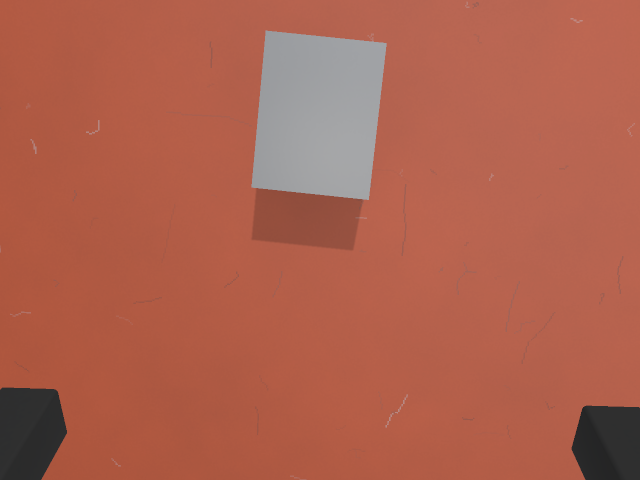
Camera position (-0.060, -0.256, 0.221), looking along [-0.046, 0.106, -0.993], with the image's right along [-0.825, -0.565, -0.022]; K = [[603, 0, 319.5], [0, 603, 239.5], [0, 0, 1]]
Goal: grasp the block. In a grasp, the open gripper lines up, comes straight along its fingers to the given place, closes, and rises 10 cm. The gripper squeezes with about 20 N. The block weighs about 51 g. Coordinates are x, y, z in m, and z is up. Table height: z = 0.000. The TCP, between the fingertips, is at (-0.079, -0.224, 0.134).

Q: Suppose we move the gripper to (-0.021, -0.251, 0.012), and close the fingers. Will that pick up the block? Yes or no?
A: No

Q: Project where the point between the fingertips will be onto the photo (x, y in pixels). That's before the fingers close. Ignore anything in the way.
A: (233, 119)
